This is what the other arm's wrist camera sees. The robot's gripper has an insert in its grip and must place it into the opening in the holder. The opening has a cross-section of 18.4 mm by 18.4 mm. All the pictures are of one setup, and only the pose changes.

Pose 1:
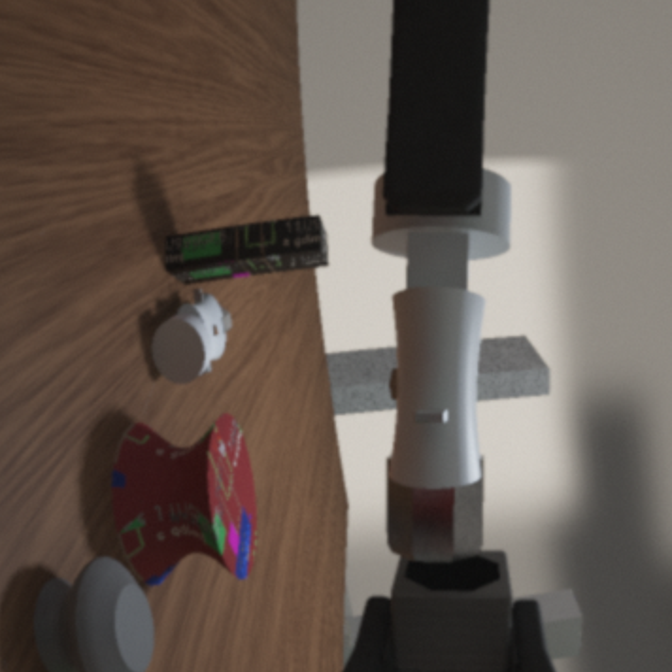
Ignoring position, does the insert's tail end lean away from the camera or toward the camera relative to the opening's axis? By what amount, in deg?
Away, 7 degrees

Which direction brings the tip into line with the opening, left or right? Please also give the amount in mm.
Right, 3.4 mm

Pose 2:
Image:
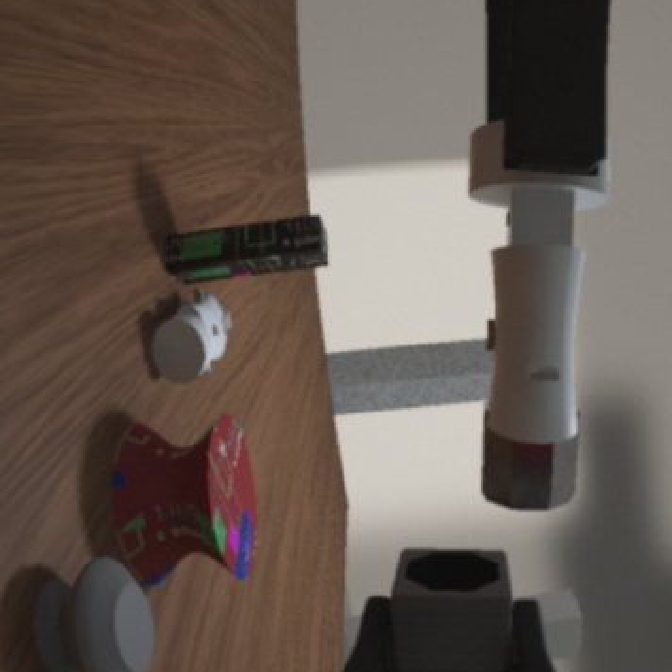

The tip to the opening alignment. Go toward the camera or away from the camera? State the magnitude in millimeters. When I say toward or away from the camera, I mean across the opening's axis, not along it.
Toward, 6.4 mm

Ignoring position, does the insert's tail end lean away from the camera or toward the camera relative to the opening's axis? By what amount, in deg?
0 degrees

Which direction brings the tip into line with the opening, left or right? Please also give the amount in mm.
Left, 14.1 mm

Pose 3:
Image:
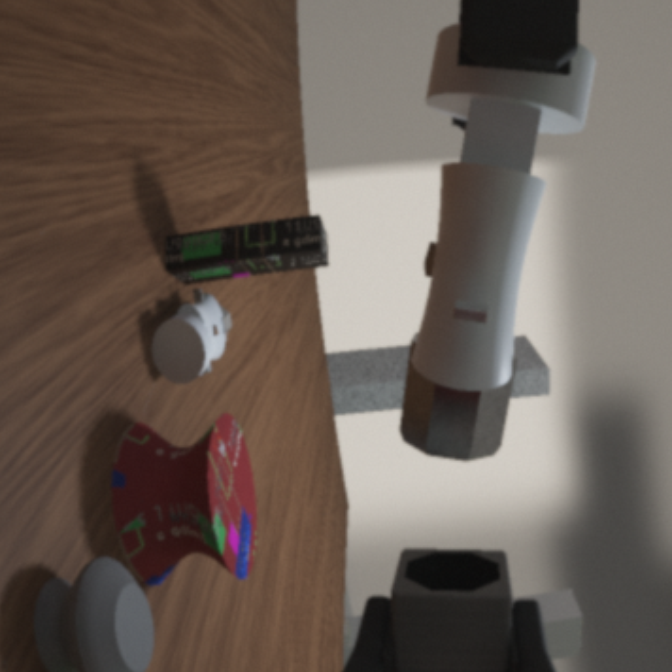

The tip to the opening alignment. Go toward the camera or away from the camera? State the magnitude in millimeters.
Away, 1.9 mm

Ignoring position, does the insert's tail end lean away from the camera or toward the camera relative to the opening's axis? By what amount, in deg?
Toward, 8 degrees

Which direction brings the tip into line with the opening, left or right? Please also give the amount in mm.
Right, 0.9 mm

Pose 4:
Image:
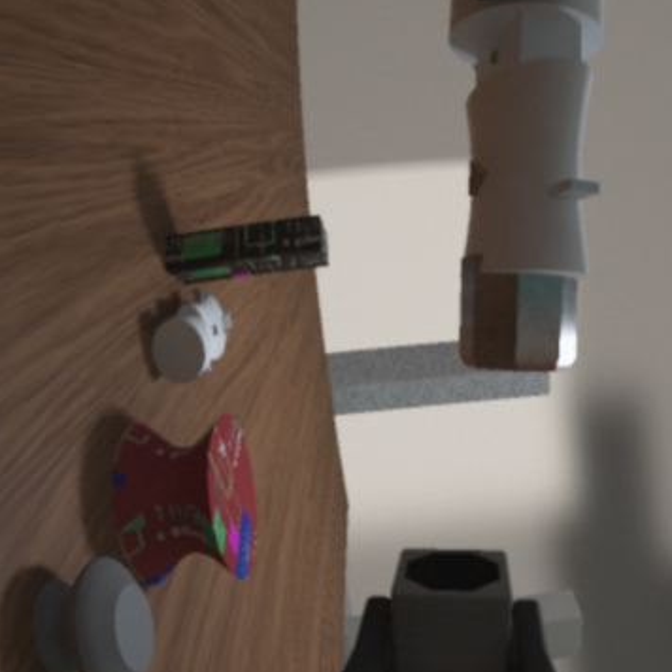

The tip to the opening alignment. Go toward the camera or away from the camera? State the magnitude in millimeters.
Away, 7.2 mm

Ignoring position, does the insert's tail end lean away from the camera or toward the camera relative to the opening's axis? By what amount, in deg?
Away, 1 degree

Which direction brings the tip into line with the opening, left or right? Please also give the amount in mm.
Left, 10.4 mm

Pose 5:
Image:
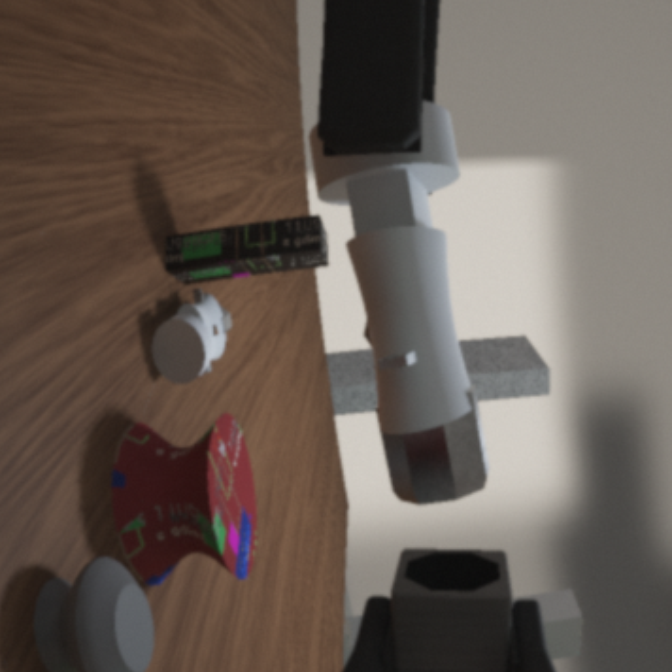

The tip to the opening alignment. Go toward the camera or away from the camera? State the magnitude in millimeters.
Toward, 2.3 mm

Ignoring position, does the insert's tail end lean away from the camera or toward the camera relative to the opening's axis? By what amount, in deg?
Away, 1 degree

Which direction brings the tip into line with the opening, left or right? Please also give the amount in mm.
Right, 1.9 mm

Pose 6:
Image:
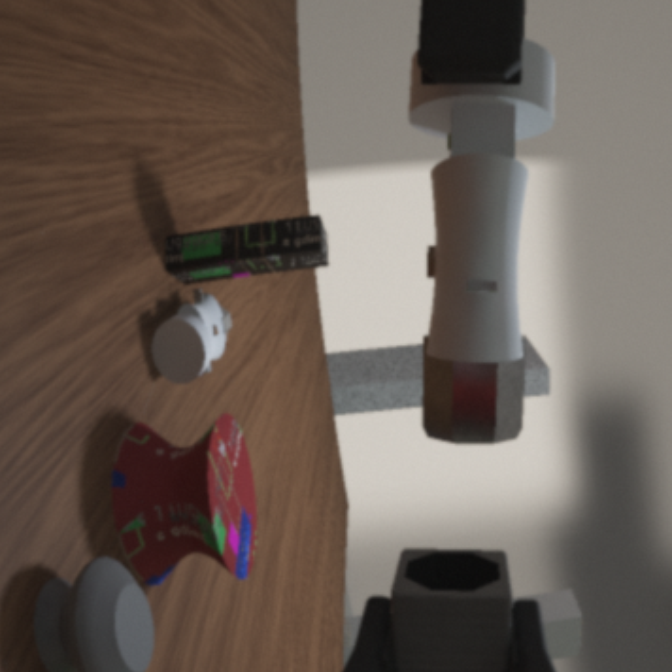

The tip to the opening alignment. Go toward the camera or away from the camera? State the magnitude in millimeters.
Toward, 1.2 mm

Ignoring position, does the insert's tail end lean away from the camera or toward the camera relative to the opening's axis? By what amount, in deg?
0 degrees

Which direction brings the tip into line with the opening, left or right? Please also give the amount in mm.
Left, 3.1 mm

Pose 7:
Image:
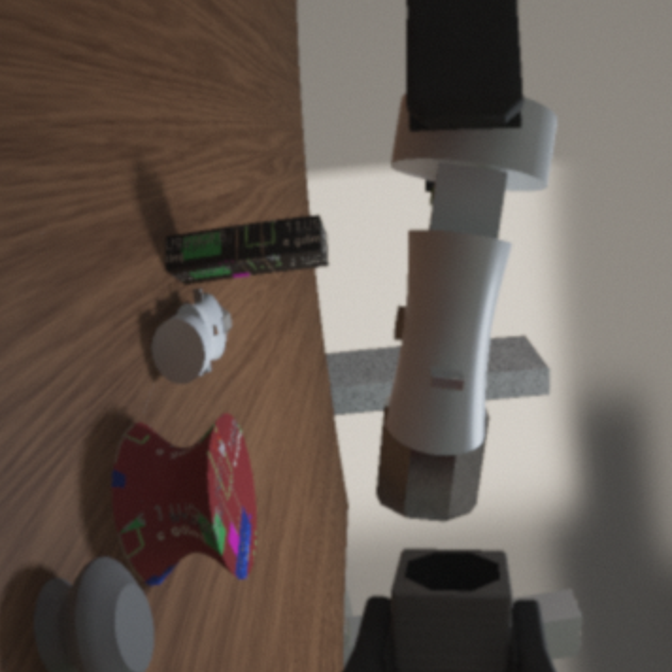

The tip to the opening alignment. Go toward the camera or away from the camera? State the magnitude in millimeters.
Away, 3.3 mm

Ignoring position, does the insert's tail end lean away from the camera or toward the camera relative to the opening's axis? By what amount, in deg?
Toward, 4 degrees

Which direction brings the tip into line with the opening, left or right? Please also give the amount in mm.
Right, 5.3 mm

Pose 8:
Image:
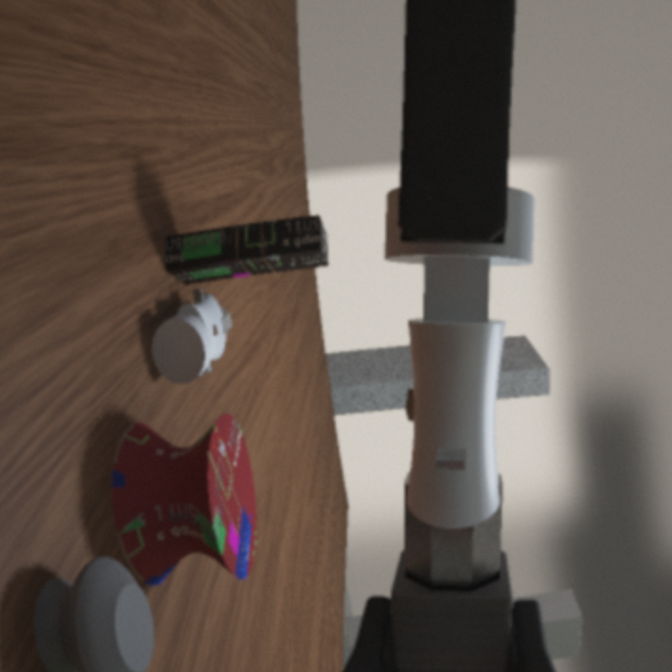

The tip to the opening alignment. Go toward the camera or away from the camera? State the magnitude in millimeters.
0.0 mm

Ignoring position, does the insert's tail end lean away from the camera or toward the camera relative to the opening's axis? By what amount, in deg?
0 degrees

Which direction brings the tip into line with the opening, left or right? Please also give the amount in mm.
0.0 mm
